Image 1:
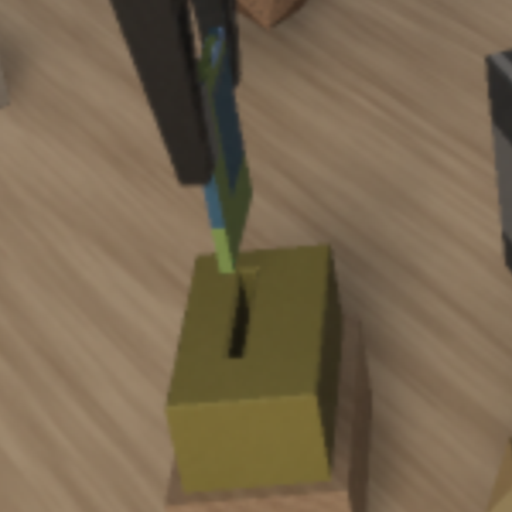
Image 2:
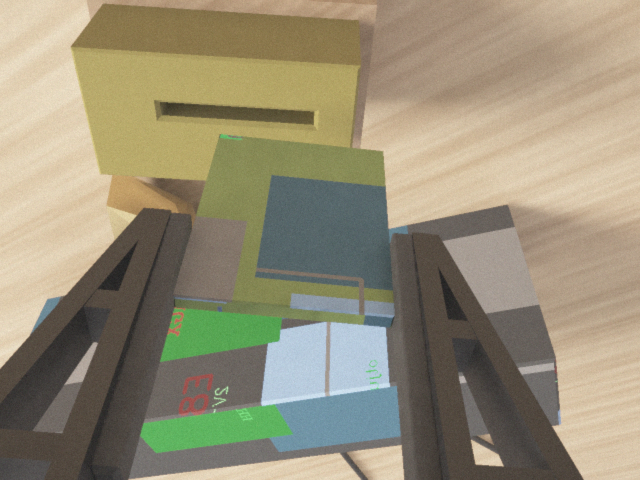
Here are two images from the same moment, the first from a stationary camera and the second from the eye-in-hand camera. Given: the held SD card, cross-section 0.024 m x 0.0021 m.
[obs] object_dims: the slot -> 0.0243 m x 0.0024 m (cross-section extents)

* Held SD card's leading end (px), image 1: (237, 233)
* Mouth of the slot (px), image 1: (241, 311)
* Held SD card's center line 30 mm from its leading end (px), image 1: (206, 72)
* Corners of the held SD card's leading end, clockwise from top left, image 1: (240, 195), (253, 194), (233, 274), (220, 274)
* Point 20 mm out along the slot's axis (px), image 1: (221, 207)
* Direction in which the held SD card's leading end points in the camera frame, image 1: [0.06, 0.82, 0.57]
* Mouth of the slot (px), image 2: (236, 115)
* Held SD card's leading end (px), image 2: (301, 147)
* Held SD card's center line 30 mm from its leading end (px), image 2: (285, 299)
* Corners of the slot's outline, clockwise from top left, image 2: (158, 103), (314, 113), (313, 127), (160, 117)
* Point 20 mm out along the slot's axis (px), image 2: (217, 193)
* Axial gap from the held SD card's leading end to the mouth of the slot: 8.3 mm
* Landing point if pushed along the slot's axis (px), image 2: (304, 118)
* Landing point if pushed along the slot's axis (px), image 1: (245, 275)
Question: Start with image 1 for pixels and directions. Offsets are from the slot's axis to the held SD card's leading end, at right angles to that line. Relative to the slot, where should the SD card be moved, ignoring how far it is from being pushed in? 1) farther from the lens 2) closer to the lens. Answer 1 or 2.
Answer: 2
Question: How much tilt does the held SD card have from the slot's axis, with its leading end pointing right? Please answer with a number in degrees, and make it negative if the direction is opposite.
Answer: 0
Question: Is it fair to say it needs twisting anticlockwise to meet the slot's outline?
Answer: Yes
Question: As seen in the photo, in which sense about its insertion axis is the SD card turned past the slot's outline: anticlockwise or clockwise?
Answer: clockwise
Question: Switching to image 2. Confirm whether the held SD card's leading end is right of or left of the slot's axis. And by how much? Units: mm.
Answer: Right, 10.5 mm
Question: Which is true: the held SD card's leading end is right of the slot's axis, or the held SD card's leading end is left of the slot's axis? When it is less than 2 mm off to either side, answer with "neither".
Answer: Right
